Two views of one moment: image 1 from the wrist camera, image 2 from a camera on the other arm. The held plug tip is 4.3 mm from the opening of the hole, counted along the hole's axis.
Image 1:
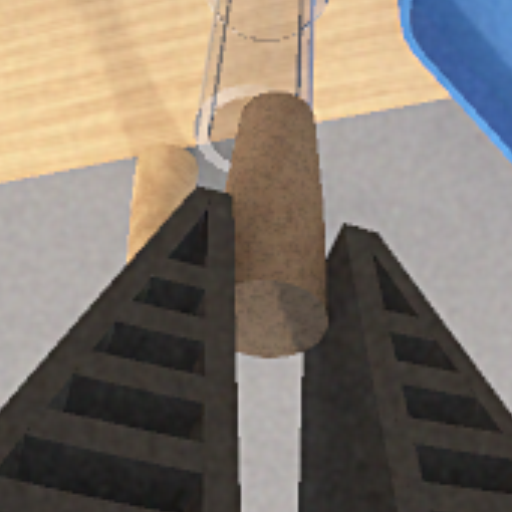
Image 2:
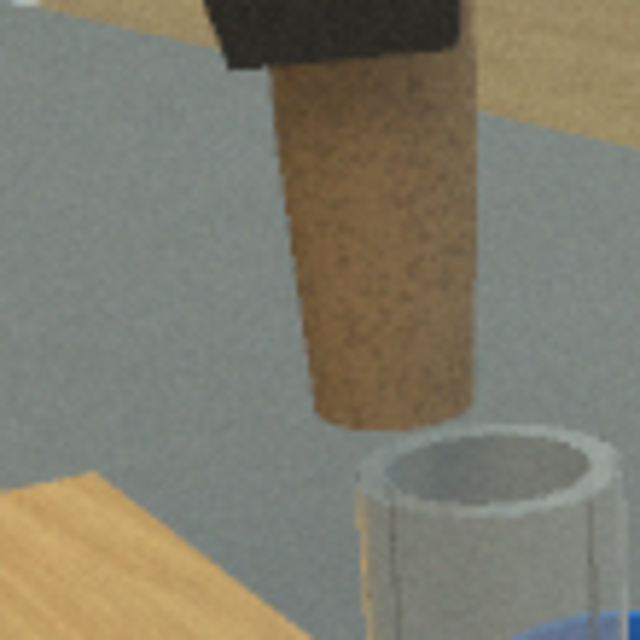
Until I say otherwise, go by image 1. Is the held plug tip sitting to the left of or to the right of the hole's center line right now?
right
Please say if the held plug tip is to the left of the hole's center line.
no
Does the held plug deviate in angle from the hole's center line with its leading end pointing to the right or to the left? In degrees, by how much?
0°
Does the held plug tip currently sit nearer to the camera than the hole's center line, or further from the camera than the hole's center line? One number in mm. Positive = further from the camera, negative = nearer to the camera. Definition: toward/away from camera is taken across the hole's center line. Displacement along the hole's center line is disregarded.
-6.0
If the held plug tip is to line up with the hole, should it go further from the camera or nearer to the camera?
further
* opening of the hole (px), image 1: (253, 133)
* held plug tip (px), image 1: (277, 121)
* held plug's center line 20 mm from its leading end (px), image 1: (272, 212)
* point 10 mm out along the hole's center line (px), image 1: (249, 174)
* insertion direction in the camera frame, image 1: [-0.02, -0.64, 0.77]
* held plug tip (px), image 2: (394, 404)
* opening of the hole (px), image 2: (488, 468)
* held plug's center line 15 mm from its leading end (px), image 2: (381, 201)
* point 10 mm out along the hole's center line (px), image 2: (481, 334)
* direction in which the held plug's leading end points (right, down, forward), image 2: [0.07, 0.92, 0.37]
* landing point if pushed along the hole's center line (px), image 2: (397, 460)
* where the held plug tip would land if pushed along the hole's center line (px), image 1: (278, 104)
